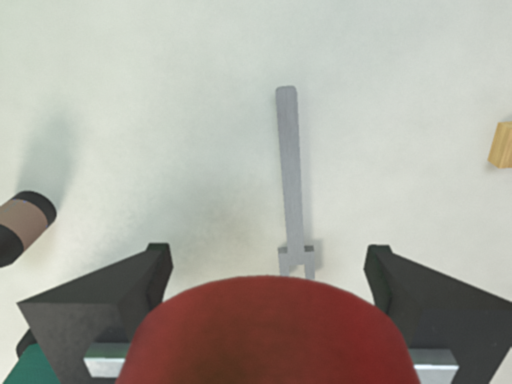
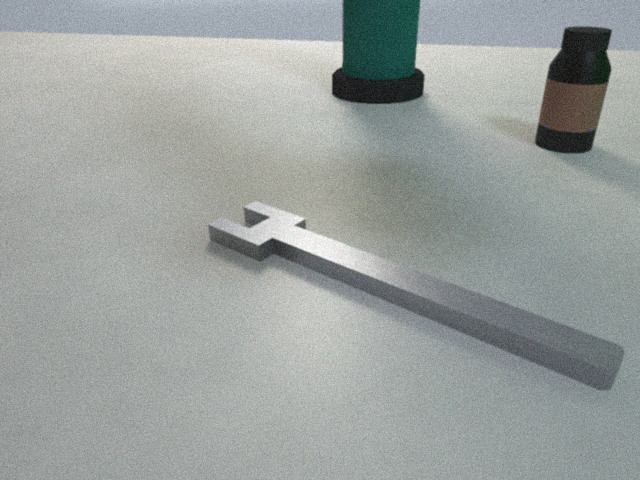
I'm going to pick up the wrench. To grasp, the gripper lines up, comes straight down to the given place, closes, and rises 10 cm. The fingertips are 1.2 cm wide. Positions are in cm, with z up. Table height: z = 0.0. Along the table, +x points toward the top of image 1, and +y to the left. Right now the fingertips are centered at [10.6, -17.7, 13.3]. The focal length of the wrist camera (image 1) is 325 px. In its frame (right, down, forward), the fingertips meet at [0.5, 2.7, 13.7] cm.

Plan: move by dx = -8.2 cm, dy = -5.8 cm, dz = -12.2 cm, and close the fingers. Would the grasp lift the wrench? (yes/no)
no

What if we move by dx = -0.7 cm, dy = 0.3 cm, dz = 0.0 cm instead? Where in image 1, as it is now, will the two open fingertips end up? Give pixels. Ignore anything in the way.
[168, 268] and [355, 270]

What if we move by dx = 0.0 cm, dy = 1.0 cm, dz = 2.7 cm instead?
[125, 305] and [356, 309]
